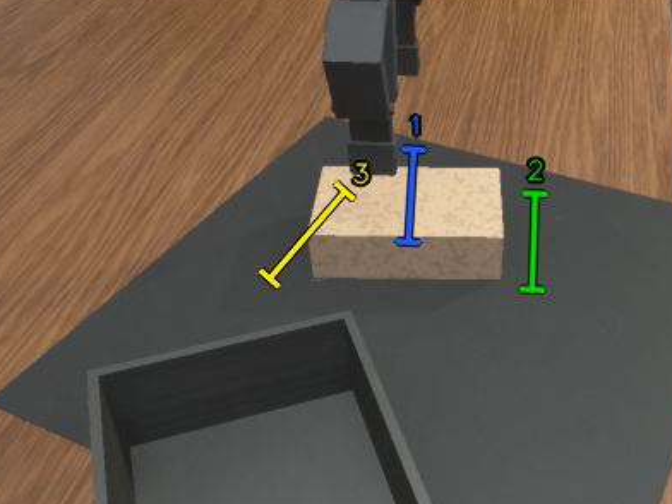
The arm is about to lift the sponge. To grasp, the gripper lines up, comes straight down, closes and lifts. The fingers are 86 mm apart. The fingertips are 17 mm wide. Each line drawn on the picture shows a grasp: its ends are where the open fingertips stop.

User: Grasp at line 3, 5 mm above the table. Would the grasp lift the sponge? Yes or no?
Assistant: No
